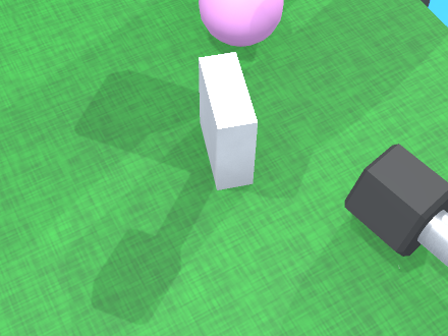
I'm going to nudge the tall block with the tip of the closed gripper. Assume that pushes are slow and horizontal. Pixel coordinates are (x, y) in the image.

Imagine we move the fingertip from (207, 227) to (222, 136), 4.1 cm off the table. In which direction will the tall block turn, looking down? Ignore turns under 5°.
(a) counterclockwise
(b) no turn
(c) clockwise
b
